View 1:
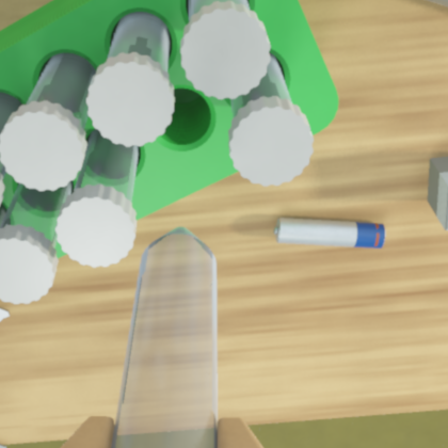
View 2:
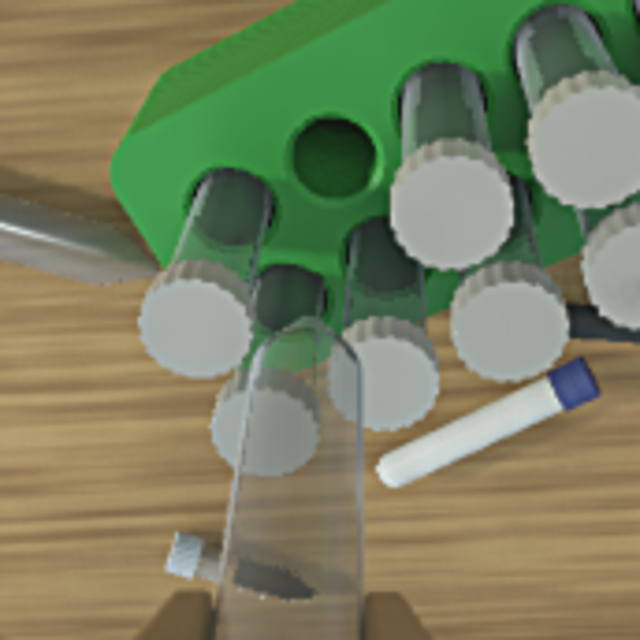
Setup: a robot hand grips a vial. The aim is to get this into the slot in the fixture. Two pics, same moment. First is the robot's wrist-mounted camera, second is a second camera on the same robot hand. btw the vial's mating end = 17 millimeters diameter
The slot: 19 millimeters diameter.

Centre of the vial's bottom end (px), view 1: (180, 234)
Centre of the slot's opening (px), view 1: (181, 118)
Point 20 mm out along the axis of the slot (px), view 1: (181, 142)
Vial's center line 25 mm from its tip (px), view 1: (176, 291)
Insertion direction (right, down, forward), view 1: [-0.02, -0.55, 0.84]
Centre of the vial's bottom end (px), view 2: (310, 327)
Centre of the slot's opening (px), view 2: (334, 161)
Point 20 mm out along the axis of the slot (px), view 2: (329, 198)
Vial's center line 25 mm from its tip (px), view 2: (304, 411)
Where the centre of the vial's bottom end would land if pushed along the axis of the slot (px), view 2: (333, 156)
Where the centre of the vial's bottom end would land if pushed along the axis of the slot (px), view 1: (181, 122)

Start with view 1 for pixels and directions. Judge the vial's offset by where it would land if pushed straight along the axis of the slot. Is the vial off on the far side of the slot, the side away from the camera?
Yes

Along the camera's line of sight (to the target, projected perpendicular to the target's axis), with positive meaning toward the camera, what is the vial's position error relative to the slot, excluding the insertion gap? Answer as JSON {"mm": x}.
{"mm": -1.2}

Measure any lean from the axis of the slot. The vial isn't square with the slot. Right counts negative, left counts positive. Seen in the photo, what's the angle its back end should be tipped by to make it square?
-2°

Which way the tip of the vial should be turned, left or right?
It should be turned to the left.
